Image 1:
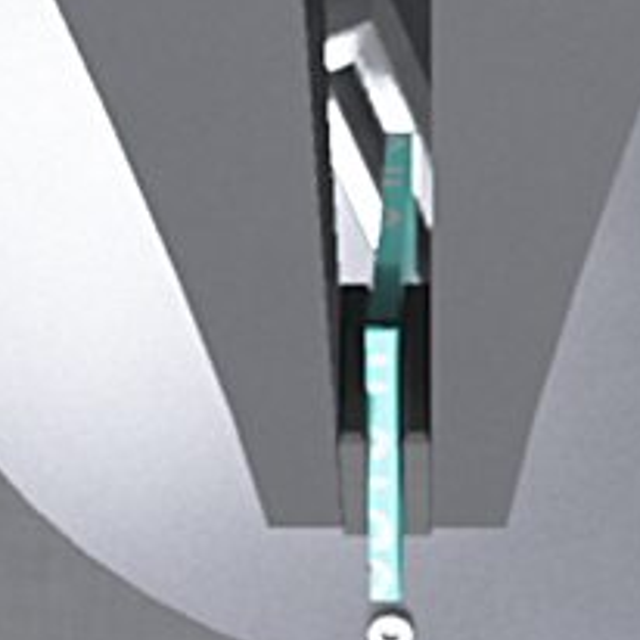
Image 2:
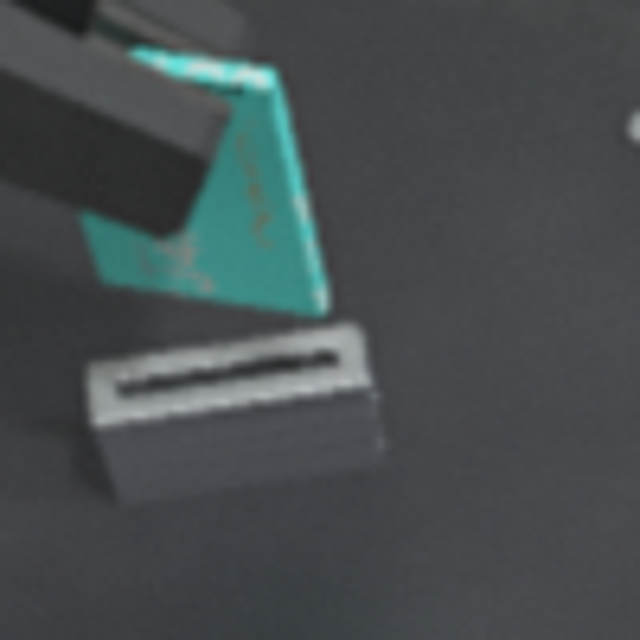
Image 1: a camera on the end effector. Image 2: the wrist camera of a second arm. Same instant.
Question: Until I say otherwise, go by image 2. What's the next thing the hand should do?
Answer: Swing the gripped part's rear end 2 deg further from the camera, pivoting on its leading end. Turn it 22 deg anticlockwise, as seen from its rear end. Shift the gripped part 1.1 mm to the left. Then slide it straight in.
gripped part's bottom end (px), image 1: [402, 258]
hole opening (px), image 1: [393, 190]
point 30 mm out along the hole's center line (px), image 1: [388, 364]
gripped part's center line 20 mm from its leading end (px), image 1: [390, 384]
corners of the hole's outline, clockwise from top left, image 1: [323, 74], [353, 62], [460, 299], [431, 309]
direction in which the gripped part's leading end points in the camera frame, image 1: [0.04, -0.57, 0.82]
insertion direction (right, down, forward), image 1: [0.00, -0.56, 0.83]
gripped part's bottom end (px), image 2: [215, 292]
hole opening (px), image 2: [226, 371]
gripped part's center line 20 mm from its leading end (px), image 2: [176, 153]
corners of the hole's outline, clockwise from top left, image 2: [112, 378], [336, 344], [339, 364], [114, 398]
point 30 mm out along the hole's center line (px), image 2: [167, 161]
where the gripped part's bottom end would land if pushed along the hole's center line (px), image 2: [235, 366]
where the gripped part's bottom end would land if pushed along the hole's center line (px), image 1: [404, 198]
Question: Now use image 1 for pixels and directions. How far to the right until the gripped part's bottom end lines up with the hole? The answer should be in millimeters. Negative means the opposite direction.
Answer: -0.9
